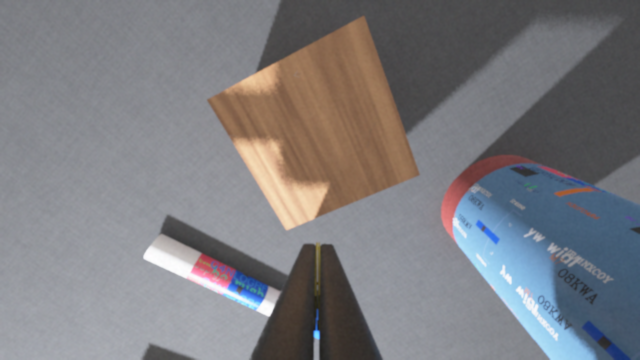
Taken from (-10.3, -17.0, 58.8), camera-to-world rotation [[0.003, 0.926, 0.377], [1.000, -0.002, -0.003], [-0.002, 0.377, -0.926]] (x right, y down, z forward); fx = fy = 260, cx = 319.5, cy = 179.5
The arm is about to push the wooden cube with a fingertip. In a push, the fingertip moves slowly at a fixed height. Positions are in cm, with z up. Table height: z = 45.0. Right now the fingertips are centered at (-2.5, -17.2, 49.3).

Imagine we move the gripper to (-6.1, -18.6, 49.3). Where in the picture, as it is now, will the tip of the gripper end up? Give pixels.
(280, 186)

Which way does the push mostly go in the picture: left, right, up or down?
up

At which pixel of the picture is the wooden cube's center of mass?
(319, 125)

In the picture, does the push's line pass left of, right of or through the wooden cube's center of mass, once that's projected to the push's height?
Left of it

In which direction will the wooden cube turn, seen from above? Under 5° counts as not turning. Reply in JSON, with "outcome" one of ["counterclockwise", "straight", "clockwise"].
{"outcome": "clockwise"}
